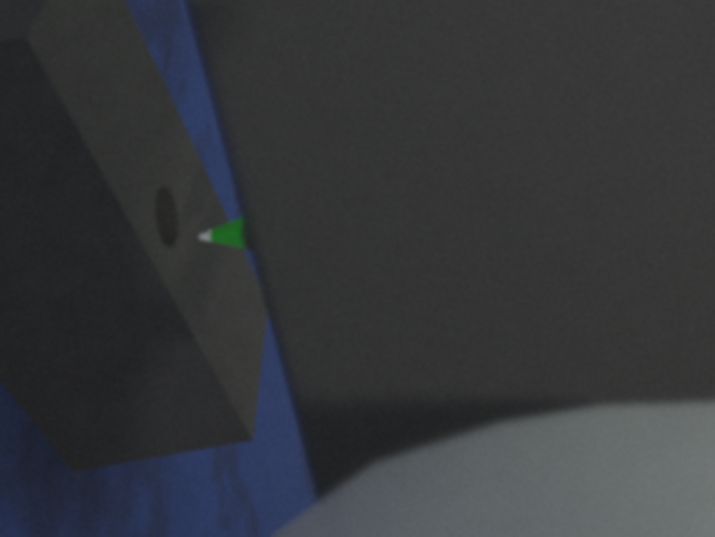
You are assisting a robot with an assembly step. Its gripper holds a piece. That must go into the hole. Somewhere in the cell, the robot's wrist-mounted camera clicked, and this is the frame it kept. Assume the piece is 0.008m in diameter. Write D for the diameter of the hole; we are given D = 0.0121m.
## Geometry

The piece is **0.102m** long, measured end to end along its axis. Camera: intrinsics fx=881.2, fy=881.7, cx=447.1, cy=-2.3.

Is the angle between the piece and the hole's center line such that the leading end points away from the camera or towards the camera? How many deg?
away, 10 degrees
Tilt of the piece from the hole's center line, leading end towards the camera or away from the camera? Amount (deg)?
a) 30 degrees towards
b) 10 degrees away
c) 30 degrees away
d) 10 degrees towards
b
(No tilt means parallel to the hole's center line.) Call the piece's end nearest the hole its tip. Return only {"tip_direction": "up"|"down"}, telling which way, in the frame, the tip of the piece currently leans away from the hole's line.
{"tip_direction": "up"}
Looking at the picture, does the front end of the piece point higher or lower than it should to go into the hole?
higher
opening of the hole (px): (168, 215)
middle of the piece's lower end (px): (200, 236)
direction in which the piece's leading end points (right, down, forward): [-0.96, 0.15, 0.22]
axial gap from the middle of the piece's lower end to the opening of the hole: 6 mm
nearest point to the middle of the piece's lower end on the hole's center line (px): (195, 210)
